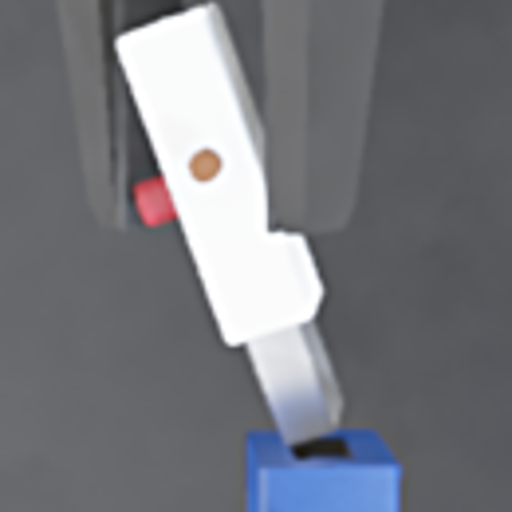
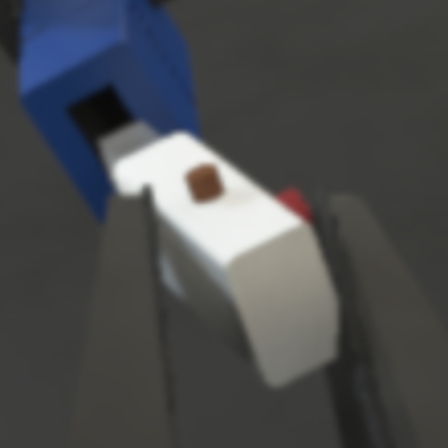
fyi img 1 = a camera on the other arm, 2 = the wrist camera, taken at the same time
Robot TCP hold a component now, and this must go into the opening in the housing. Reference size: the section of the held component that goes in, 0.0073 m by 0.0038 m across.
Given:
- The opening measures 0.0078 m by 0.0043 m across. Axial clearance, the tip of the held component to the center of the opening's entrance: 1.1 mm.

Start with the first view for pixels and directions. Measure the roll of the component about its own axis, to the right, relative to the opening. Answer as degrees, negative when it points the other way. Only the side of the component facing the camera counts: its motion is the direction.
-11
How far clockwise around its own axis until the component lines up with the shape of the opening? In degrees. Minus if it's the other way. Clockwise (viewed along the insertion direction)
-11
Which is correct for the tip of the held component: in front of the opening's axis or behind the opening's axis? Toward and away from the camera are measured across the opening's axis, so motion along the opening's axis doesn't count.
behind
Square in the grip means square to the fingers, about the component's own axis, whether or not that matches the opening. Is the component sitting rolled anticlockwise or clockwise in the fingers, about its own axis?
anticlockwise
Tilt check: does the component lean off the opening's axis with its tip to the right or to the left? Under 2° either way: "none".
right
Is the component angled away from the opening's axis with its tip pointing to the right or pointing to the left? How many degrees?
right, 20°
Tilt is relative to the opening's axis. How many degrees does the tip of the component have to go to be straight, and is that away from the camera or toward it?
3°, toward the camera
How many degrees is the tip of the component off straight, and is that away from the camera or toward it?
3°, away from the camera
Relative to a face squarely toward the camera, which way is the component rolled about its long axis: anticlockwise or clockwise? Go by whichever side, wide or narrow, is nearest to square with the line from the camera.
clockwise
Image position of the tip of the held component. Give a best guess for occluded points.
[315, 425]
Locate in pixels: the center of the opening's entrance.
[319, 448]
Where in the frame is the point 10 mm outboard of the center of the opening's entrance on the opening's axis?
[320, 309]
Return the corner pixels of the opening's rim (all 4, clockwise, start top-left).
[285, 437], [343, 437], [356, 459], [294, 460]
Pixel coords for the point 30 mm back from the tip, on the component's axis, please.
[173, 36]
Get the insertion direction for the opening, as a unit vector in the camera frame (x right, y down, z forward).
[0.01, 0.99, 0.13]
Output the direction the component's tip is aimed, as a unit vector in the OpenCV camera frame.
[0.35, 0.93, 0.16]
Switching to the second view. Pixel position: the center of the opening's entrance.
[112, 134]
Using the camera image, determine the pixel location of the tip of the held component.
[133, 171]
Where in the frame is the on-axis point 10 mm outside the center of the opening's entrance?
[116, 196]
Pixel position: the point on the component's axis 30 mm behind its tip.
[282, 299]
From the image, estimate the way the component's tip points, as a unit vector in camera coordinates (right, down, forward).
[-0.30, -0.11, 0.95]
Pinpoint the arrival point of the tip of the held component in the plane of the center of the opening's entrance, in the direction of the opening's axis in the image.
[133, 165]
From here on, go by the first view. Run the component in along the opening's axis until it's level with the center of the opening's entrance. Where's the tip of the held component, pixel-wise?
[315, 439]
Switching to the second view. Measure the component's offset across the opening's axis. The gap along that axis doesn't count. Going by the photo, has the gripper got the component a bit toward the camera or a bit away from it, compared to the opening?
A bit away from the camera, 2.8 mm.
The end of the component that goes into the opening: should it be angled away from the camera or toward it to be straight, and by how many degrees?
Toward the camera, 11°
